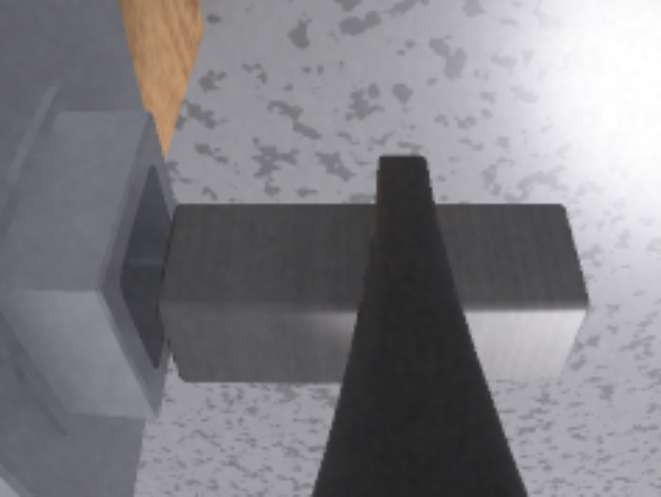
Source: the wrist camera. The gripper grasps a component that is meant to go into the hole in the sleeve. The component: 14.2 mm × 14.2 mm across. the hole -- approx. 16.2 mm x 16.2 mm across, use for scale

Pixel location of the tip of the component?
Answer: x=176, y=294
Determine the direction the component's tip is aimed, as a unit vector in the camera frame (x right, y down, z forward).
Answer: [-1.00, 0.00, -0.08]
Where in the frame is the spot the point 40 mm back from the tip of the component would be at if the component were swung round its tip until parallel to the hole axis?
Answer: x=550, y=298
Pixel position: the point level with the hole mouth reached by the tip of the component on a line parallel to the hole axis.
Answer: x=161, y=293
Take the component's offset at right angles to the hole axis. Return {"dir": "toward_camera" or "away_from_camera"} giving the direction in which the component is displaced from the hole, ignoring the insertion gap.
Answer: {"dir": "away_from_camera"}
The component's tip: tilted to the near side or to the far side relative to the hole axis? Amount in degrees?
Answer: Near side, 2°
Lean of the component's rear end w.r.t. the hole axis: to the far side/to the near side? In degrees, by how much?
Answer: Far side, 2°
